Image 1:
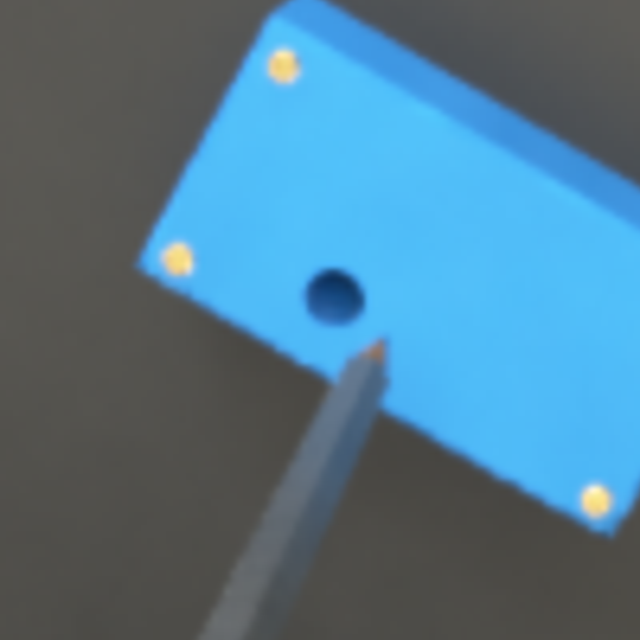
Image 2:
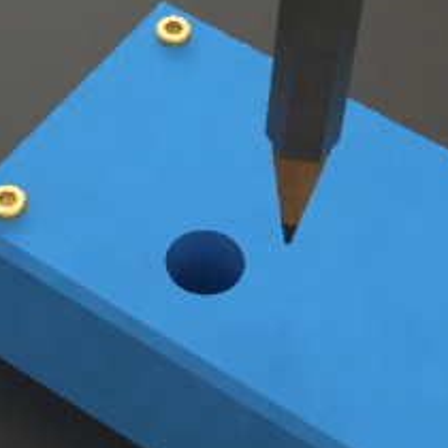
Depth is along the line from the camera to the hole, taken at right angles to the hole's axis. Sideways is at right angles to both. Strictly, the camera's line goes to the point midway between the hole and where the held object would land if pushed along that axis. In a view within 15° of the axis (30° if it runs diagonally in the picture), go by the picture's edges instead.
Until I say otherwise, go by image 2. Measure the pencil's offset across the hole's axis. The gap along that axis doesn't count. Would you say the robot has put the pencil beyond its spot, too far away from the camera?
No
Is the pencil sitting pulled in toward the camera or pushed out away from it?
Pulled in toward the camera, 3 mm.
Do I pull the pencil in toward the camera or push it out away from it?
Push it out away from the camera, 3 mm.
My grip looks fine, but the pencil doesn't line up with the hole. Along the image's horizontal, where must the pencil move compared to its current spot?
To the left of it.
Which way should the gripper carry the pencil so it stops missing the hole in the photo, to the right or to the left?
It should carry it to the left.
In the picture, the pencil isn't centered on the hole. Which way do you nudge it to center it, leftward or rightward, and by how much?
Leftward, 9 mm
